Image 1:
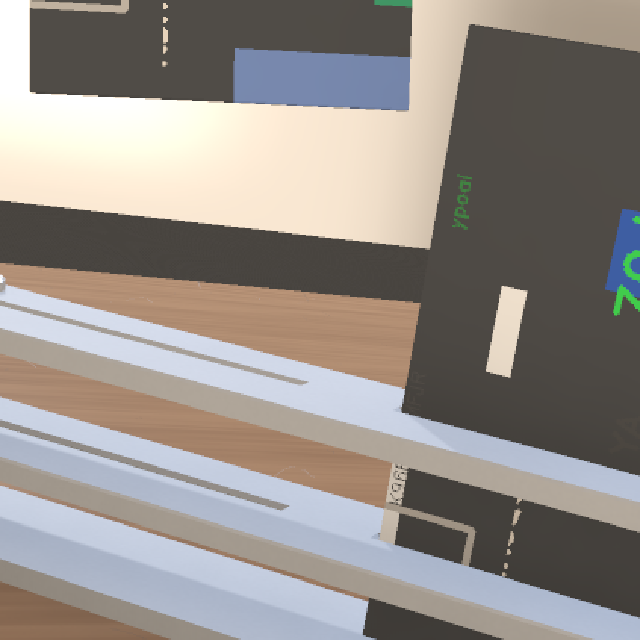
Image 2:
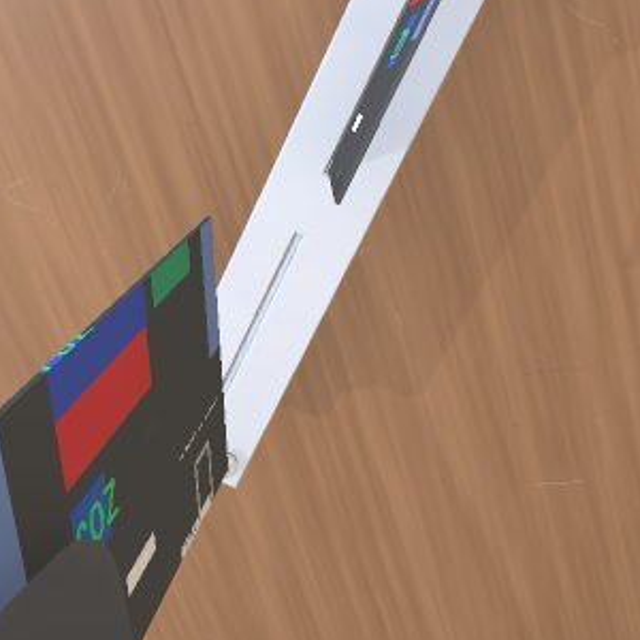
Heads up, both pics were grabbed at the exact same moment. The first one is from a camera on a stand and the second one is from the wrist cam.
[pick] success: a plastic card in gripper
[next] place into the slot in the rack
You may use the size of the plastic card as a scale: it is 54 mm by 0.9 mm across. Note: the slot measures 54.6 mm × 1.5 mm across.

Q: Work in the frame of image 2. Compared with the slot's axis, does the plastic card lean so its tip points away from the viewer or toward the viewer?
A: toward
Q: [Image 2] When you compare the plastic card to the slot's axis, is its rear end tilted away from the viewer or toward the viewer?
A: away
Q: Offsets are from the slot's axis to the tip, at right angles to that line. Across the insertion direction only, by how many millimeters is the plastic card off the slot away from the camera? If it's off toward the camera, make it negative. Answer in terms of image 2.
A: -6.7 mm
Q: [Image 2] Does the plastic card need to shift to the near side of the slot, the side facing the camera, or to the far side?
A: far
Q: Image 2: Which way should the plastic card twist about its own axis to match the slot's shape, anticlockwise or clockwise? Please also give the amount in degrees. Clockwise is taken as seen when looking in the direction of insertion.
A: clockwise, 26.3 deg
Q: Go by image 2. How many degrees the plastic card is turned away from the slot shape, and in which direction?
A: 26.3° counterclockwise
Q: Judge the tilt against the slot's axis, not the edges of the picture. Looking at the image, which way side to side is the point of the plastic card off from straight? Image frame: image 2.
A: Right
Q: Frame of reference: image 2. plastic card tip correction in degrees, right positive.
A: -8.0
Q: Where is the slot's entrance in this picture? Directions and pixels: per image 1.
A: (135, 338)
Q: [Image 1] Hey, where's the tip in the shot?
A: (222, 102)
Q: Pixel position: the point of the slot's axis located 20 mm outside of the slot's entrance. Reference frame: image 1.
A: (151, 204)
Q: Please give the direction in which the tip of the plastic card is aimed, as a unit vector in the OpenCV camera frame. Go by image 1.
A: [-0.03, 0.99, 0.12]
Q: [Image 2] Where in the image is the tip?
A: (218, 350)
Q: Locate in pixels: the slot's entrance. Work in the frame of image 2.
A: (249, 338)
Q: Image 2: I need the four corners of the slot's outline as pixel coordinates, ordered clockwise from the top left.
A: (294, 238), (300, 241), (208, 431), (202, 429)
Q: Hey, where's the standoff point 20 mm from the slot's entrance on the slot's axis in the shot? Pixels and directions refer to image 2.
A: (243, 364)
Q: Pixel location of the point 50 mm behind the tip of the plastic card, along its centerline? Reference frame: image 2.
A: (124, 489)
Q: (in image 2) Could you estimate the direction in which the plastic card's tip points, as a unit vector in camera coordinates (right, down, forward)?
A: [0.17, -0.44, 0.88]
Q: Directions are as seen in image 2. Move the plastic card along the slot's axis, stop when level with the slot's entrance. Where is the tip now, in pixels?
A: (233, 306)
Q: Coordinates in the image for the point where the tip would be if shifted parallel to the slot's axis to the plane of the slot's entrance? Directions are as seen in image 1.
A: (191, 341)
